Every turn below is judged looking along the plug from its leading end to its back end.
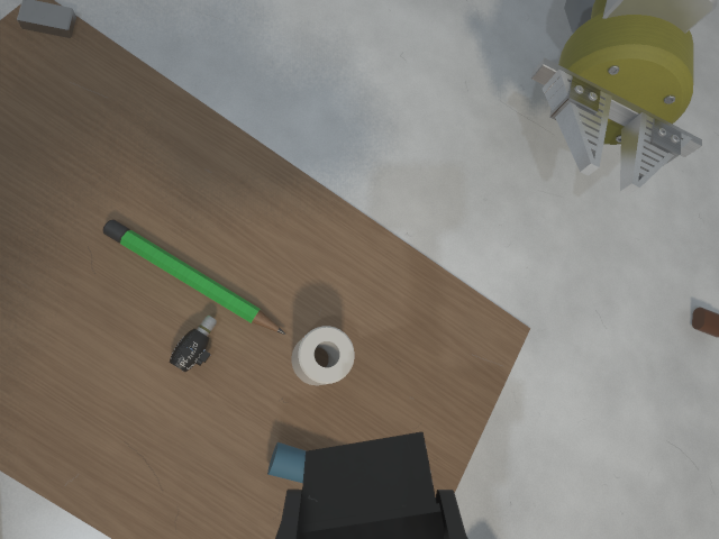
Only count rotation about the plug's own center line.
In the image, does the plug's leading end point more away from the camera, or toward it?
Away

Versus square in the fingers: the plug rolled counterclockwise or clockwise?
Clockwise
